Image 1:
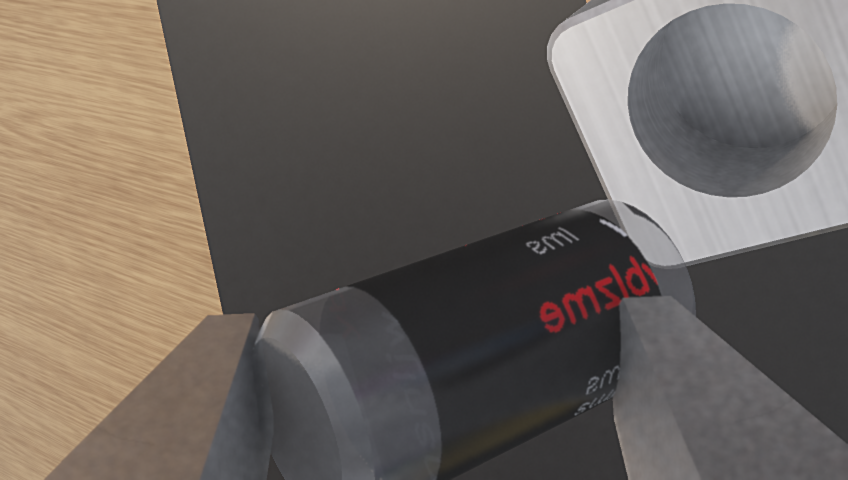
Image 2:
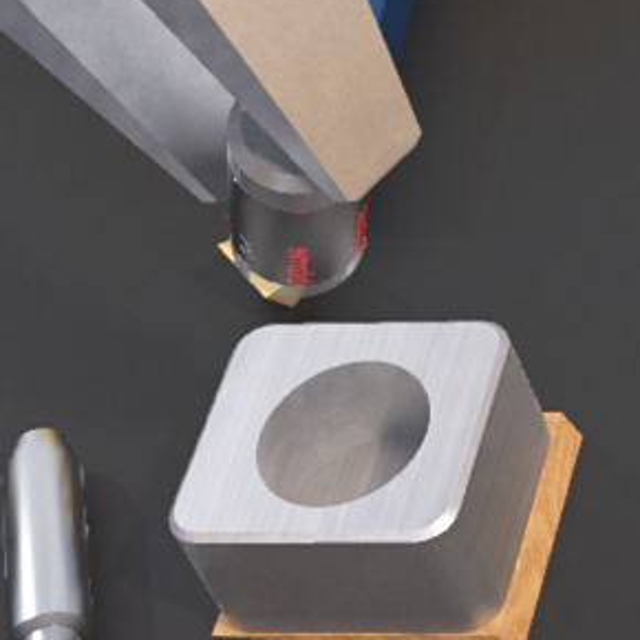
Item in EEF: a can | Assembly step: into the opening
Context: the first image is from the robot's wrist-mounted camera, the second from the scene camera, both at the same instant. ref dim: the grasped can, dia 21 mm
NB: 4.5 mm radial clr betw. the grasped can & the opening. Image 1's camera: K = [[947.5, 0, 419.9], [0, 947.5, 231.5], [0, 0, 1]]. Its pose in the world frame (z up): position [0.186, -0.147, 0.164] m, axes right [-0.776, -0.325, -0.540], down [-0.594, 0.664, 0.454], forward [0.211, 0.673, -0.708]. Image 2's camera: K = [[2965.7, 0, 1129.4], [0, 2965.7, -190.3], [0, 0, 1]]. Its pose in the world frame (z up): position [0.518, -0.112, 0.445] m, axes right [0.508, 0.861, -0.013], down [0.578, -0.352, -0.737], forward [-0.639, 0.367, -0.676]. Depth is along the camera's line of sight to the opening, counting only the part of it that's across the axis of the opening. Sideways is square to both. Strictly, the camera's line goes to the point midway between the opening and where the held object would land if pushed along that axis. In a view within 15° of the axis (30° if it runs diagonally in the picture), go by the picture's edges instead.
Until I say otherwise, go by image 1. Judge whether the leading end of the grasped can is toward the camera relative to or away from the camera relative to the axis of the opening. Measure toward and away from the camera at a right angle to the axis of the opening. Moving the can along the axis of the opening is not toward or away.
away
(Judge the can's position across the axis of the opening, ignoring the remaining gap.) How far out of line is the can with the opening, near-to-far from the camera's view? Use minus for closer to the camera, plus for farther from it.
+7.7 mm
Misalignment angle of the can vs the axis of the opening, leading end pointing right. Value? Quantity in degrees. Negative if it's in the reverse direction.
+26
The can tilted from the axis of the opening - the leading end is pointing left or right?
right
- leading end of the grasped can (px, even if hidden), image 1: (634, 282)
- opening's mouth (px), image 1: (727, 104)
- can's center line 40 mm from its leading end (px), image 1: (341, 405)
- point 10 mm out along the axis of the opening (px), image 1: (713, 127)
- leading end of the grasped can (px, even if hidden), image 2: (298, 240)
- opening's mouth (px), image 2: (343, 432)
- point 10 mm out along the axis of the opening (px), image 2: (324, 396)
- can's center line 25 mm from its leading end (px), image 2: (299, 177)
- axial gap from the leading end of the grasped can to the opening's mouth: 43.2 mm
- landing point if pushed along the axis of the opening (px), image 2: (381, 403)
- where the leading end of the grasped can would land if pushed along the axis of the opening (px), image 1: (709, 150)
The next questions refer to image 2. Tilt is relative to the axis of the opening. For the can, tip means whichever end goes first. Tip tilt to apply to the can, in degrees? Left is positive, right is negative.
-10°
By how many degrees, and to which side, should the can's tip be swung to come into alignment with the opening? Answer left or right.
10 degrees, right
